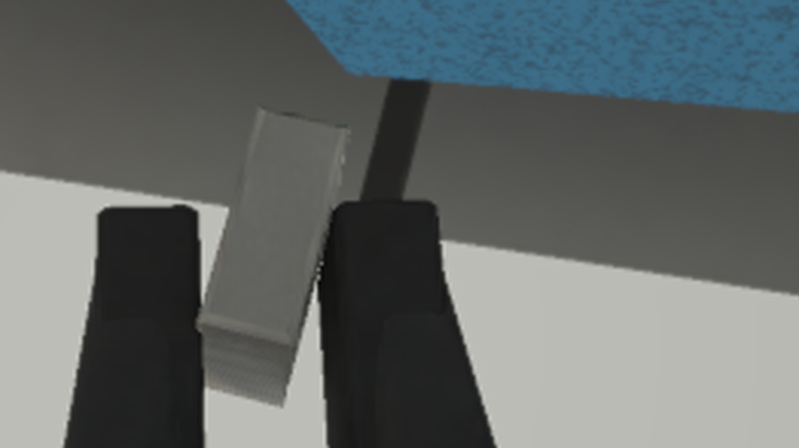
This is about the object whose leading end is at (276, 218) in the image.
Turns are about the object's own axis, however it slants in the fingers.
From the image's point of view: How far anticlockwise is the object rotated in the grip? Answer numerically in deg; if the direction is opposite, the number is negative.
-16.6
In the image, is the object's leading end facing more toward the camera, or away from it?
Toward
